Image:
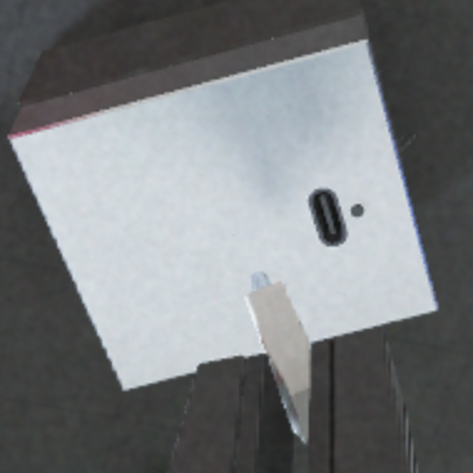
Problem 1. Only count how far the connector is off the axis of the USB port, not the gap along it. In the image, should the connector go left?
No
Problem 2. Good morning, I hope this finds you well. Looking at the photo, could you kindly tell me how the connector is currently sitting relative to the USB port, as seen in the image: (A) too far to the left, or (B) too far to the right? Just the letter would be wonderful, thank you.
A
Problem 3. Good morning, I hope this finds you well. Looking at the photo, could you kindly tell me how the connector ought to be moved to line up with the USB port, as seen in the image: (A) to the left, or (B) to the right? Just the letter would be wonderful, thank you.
B
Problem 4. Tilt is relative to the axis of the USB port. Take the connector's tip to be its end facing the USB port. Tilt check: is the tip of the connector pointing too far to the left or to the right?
left
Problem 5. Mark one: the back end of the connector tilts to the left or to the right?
right
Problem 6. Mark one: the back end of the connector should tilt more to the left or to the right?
left
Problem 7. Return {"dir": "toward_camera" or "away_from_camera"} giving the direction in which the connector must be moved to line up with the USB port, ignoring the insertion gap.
{"dir": "toward_camera"}
